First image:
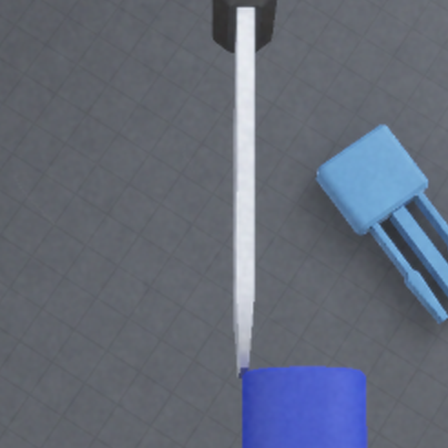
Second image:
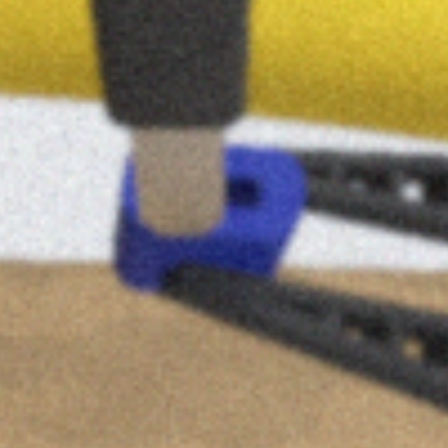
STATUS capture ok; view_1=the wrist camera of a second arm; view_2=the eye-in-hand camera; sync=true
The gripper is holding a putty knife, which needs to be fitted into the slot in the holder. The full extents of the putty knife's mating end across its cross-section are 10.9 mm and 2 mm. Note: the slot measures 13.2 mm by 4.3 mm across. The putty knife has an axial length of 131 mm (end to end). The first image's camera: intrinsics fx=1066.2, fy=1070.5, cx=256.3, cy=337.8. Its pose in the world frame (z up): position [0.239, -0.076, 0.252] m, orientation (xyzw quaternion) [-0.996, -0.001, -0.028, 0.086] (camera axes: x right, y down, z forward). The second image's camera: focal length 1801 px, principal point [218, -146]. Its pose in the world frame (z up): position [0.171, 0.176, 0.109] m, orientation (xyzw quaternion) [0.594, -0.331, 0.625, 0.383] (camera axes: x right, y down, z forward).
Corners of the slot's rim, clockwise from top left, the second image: [166, 170], [262, 179], [260, 209], [163, 200]
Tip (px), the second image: [183, 231]
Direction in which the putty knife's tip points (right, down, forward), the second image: [0.00, 0.49, 0.87]
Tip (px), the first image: [243, 372]

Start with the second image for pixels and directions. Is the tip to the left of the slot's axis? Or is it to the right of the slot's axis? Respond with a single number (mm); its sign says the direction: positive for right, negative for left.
-2.4

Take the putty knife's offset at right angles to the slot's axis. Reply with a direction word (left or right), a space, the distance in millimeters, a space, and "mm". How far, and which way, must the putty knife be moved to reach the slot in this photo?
right 2.4 mm
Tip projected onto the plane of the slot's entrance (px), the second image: [182, 234]
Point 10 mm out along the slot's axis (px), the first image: [298, 297]
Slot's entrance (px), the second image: [213, 190]
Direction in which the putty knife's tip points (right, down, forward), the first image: [0.00, 0.97, -0.26]
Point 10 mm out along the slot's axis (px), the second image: [220, 165]
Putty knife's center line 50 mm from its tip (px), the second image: [175, 88]
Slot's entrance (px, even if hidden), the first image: [298, 380]
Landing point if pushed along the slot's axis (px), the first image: [243, 384]
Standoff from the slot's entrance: 1.5 mm

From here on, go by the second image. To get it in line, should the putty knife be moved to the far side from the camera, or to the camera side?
To the far side from the camera, 7.2 mm.

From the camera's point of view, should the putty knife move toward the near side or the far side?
Toward the far side.

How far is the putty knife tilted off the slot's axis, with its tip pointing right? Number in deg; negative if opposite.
5

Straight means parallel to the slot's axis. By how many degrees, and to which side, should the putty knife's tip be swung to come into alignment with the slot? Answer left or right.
5 degrees, left
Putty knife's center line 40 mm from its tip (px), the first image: [243, 73]

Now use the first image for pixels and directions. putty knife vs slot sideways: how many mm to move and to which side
6.6 mm, right

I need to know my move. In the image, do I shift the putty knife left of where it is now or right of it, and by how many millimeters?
Right of it, 6.6 mm
